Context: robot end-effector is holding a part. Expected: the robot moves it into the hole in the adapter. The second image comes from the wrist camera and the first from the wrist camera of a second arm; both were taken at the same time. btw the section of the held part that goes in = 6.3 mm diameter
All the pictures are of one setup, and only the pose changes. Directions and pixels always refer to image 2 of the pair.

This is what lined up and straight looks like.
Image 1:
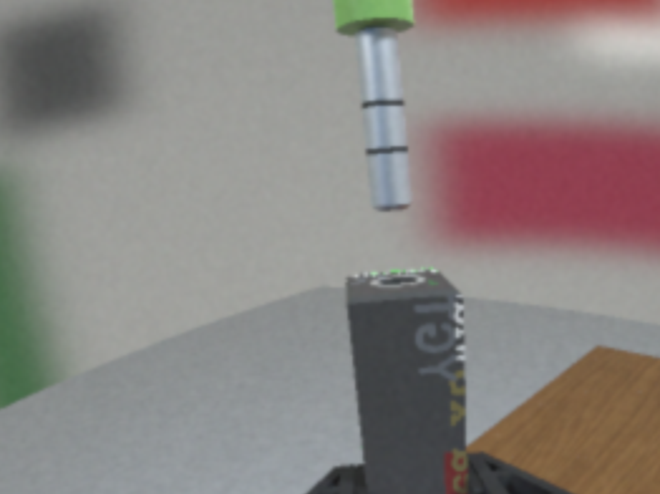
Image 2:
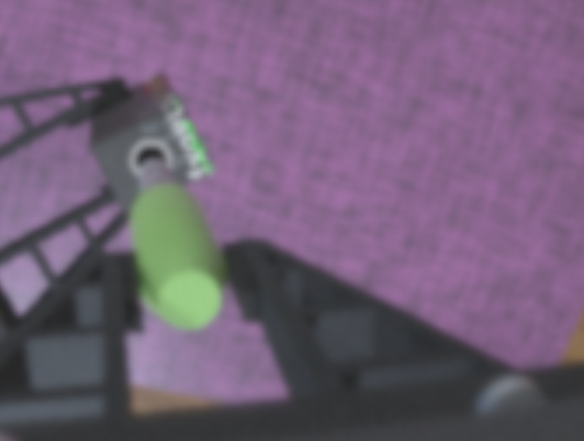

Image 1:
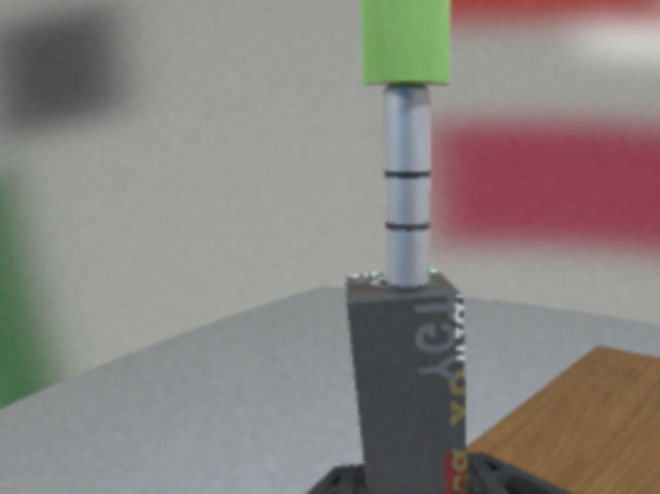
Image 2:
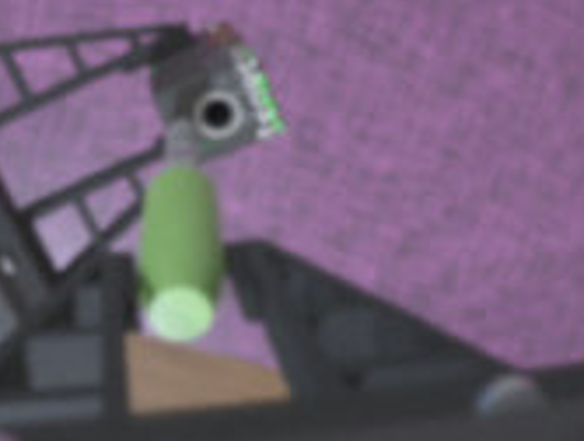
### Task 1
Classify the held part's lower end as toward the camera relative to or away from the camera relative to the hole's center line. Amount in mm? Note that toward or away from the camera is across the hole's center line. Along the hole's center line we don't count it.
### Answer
away, 1.5 mm

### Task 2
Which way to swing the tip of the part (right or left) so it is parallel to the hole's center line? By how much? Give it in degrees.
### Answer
left, 5°
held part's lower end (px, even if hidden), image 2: [183, 133]
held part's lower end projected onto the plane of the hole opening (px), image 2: [183, 133]

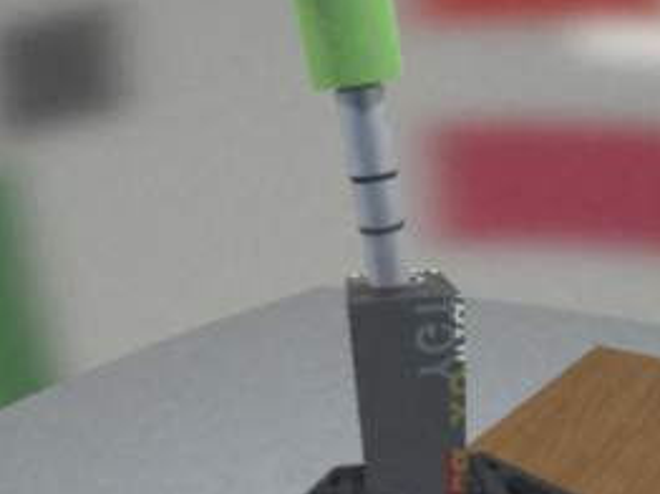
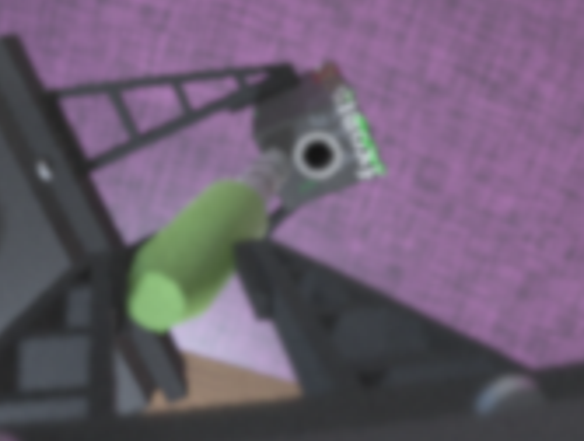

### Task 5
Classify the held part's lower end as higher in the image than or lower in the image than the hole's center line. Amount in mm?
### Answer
lower, 2.0 mm

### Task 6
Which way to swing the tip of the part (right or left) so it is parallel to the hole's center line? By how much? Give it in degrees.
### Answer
left, 14°
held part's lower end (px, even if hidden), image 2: [276, 164]
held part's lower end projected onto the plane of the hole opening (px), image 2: [276, 162]

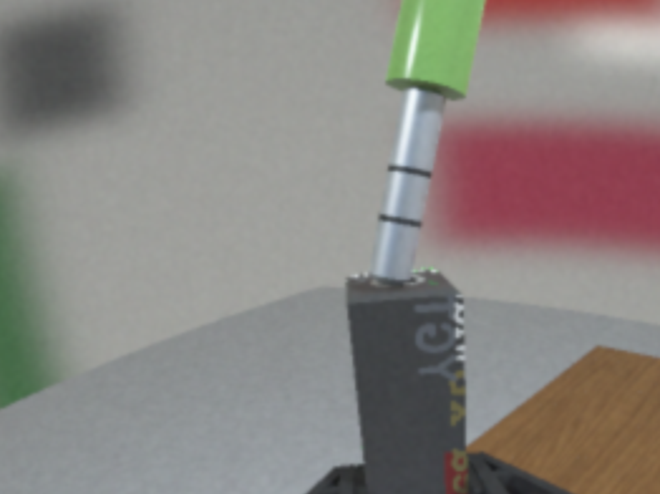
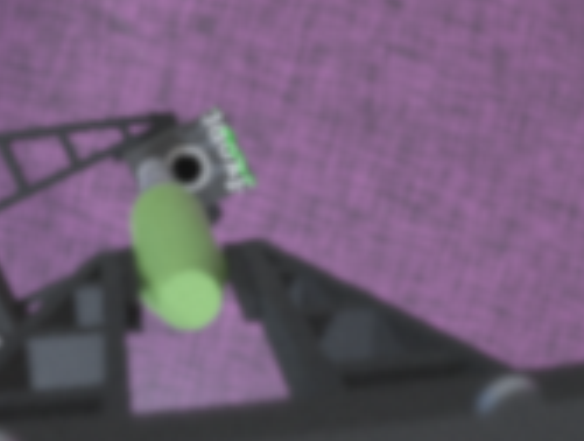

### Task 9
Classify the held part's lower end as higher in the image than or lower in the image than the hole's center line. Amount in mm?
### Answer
lower, 1.0 mm

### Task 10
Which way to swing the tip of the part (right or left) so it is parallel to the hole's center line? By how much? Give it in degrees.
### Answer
right, 8°
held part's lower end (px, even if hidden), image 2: [154, 173]
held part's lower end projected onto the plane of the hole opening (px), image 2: [155, 173]

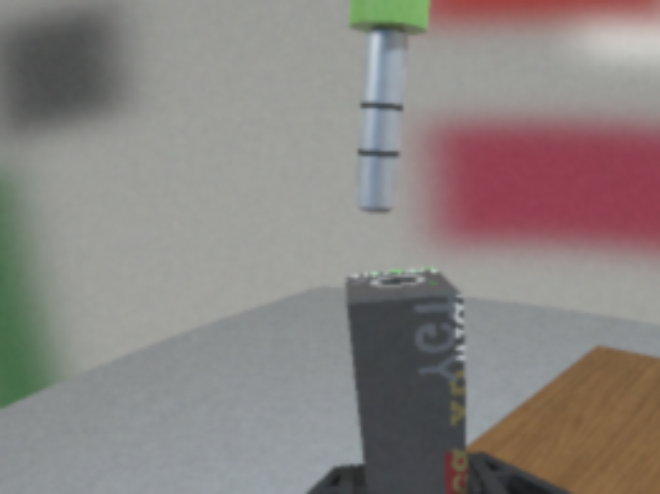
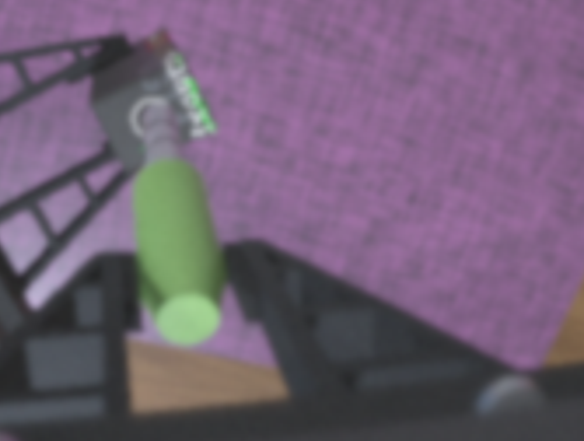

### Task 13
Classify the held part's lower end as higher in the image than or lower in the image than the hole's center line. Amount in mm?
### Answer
higher, 3.1 mm

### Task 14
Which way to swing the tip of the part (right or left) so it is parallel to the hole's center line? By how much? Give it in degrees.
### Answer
0°
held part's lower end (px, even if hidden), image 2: [158, 116]
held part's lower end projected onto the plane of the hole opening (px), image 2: [154, 103]

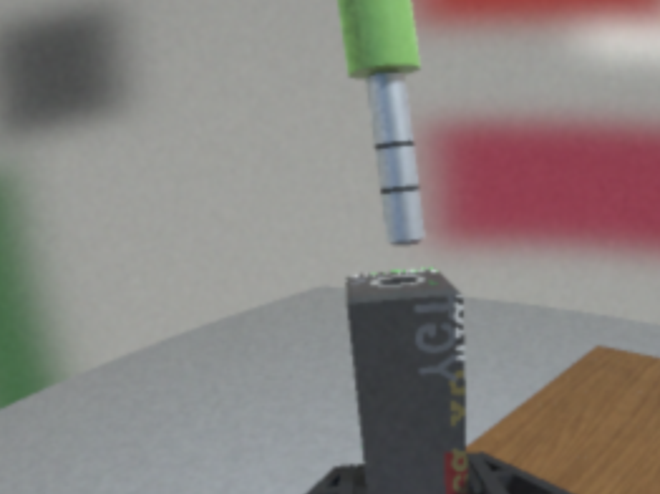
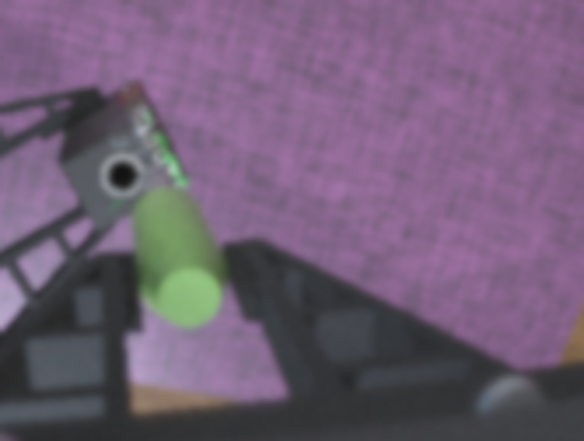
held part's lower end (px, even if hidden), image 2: [155, 179]
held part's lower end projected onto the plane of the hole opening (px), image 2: [153, 172]
